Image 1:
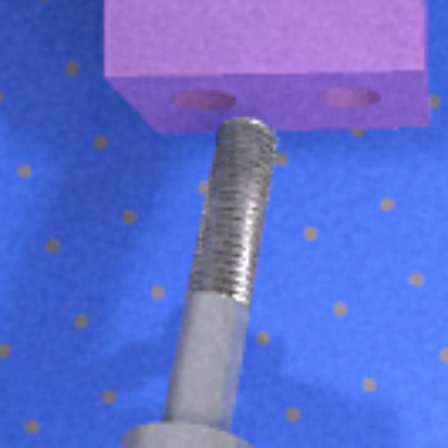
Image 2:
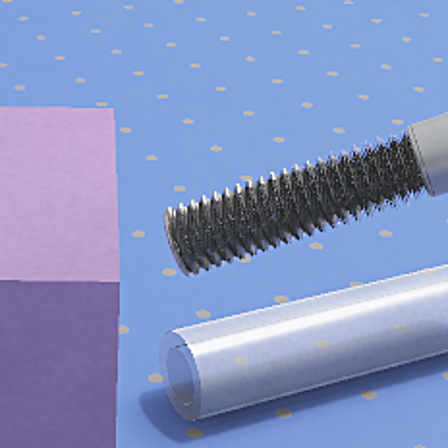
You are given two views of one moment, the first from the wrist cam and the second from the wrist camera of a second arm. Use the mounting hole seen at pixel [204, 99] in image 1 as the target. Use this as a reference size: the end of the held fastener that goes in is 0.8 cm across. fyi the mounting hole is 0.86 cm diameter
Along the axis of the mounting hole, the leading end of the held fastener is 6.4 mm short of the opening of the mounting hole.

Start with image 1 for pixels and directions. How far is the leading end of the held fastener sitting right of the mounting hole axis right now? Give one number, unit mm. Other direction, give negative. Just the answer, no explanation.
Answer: 5.7
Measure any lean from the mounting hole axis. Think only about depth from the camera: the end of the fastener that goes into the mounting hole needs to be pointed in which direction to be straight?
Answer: Toward the camera
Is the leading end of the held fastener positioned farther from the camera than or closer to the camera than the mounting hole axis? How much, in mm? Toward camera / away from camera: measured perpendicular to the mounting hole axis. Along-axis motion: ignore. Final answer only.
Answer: 5.7 mm closer
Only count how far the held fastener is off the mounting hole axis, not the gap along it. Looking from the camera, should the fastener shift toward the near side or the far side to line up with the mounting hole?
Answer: Far side
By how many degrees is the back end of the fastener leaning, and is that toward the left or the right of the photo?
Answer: 9°, toward the left.
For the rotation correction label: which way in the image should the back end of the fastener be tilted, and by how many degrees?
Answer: Right, 9°
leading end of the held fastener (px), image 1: (248, 135)
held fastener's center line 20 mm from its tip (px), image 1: (225, 262)
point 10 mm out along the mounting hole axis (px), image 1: (205, 172)
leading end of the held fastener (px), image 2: (175, 243)
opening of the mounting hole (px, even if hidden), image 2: (116, 311)
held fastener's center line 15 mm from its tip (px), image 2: (310, 198)
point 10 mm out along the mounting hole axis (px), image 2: (212, 312)
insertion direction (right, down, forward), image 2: [-1.00, -0.01, -0.02]
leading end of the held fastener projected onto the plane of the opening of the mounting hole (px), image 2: (115, 242)
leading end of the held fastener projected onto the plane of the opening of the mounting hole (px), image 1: (247, 88)
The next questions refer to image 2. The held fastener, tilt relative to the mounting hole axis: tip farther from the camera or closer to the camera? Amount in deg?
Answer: 16 degrees farther
